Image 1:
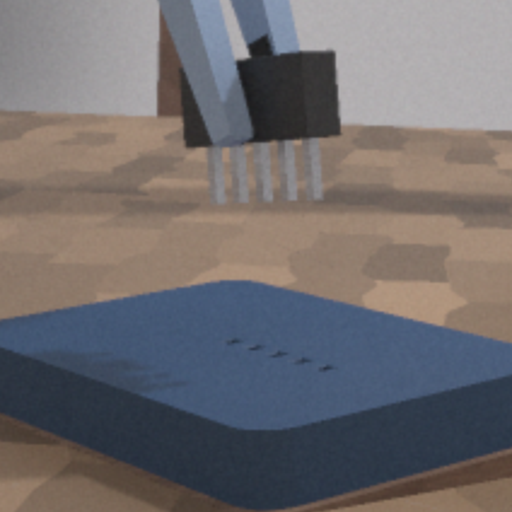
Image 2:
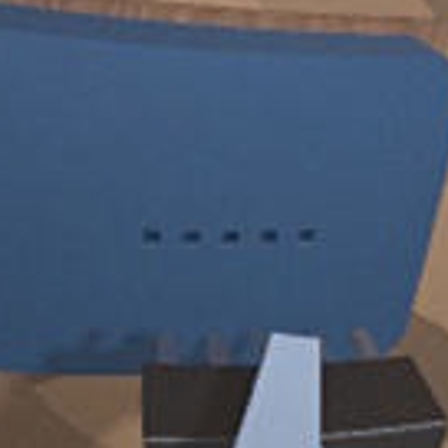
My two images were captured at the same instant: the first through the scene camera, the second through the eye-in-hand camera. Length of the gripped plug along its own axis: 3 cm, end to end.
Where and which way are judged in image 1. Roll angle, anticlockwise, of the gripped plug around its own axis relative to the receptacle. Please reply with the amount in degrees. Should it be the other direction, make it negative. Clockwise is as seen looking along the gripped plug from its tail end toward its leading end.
2.7

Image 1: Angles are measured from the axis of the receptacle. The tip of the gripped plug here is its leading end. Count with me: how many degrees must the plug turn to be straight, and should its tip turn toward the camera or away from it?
8.1 degrees, away from the camera.

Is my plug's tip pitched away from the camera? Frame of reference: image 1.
No.

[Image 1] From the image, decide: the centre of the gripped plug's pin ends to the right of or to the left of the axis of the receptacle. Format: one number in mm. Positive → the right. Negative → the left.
-1.5

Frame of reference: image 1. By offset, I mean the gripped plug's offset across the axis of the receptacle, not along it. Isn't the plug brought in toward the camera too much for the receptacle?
No

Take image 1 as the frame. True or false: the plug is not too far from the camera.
False
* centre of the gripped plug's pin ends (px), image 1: (264, 201)
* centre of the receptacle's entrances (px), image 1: (276, 354)
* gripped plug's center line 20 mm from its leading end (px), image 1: (258, 106)
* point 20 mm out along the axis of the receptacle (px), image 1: (273, 260)
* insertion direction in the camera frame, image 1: [0.03, 0.99, 0.11]
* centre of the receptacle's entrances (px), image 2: (230, 239)
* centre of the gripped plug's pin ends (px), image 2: (264, 338)
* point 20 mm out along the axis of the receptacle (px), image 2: (258, 296)
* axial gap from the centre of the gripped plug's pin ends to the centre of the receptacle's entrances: 32.1 mm
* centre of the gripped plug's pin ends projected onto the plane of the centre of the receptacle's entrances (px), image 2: (218, 239)
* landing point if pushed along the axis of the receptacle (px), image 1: (269, 351)

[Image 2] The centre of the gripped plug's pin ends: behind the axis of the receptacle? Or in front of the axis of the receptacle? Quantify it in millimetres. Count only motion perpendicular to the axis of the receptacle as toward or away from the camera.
1.2 mm in front
